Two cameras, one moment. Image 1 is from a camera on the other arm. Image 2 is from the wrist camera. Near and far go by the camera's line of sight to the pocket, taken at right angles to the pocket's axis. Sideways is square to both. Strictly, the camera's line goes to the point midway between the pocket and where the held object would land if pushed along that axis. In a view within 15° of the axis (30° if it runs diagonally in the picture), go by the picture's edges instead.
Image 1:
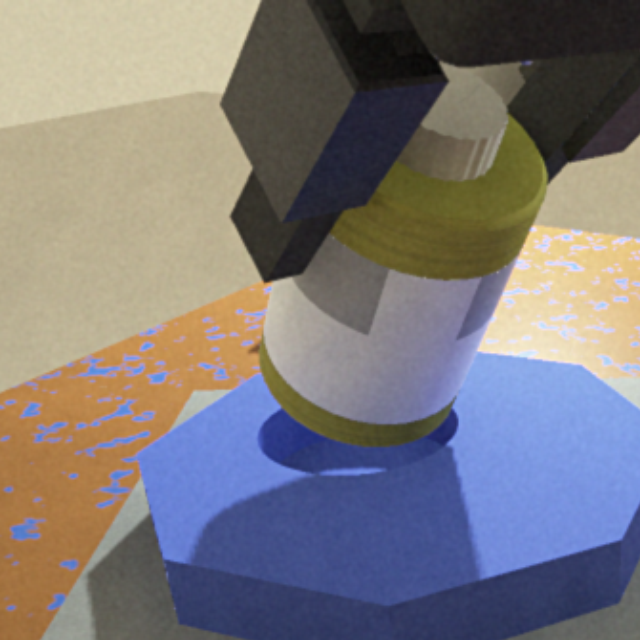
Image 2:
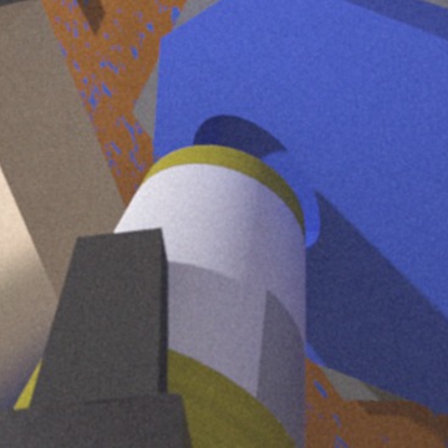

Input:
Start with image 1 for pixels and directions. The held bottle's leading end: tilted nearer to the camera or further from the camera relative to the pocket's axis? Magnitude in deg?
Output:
further, 27 degrees
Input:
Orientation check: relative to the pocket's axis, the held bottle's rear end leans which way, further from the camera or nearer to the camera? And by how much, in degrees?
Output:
nearer, 27 degrees
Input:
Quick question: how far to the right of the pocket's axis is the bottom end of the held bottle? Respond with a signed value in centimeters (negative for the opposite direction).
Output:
0.19
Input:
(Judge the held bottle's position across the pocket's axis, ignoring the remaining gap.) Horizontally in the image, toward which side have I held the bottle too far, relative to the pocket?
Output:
The right.
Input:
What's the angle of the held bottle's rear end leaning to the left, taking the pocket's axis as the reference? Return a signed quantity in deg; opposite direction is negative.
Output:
-16
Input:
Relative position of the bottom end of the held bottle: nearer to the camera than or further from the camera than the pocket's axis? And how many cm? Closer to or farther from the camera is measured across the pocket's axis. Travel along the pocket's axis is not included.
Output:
nearer, 0.11 cm
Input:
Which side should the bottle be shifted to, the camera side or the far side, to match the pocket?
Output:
The far side, 1.1 mm.
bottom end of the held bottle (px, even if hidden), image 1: (359, 372)
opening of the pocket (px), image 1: (359, 426)
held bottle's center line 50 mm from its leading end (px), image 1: (397, 254)
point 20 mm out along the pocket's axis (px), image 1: (353, 369)
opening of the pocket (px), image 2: (247, 186)
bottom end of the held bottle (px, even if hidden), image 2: (219, 212)
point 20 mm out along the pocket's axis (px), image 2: (214, 213)
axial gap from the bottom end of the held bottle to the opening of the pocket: 1.93 cm
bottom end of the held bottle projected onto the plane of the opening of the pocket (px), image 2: (251, 186)
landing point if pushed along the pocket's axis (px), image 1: (365, 427)
